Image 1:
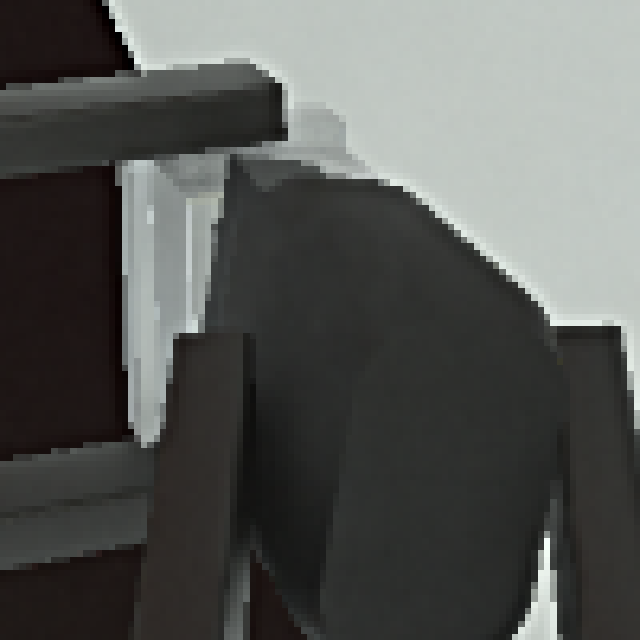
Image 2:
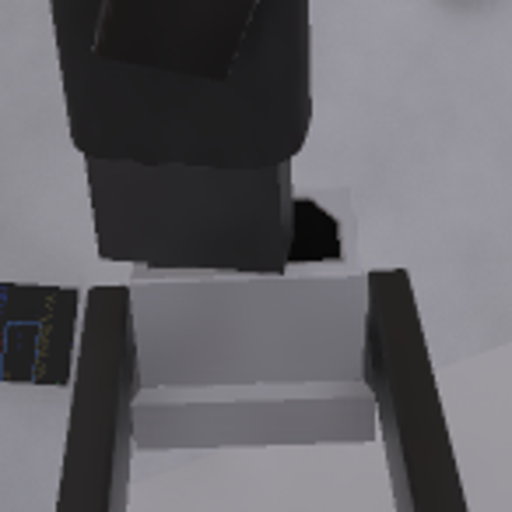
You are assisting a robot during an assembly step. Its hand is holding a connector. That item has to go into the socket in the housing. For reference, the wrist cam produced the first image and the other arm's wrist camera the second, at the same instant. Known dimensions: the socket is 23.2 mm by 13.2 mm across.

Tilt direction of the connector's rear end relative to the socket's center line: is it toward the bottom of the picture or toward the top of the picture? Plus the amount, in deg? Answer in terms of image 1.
0°
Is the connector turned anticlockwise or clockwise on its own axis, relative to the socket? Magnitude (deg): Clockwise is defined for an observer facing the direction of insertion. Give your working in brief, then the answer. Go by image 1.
Across its tip, its midline runs from (258,405) to (299,160)
Matched to the socket, that would run from (281,405) to (275,160)
So it's rolled about 11° clockwise
So: clockwise, 11°
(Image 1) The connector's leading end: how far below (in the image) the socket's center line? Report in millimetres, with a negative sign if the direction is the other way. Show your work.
Tip at (278,283), socket at (289,340)
Gap along the axis ≈ 0.3 mm
Pushed straight in, it lands at (277,283)
Its miss has a component of 59.0 px toward the top of the picture
Scale that way ≈ 10.55 px/mm
Offset = 59.0 / 10.55 = 5.6 mm
So: -5.6
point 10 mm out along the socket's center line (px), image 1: (317,375)
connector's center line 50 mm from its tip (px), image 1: (436,484)
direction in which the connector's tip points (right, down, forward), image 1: [-0.31, -0.15, 0.94]
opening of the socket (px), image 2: (246,231)
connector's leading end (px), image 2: (202,235)
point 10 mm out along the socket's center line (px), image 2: (243,165)
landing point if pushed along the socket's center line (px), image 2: (202,237)
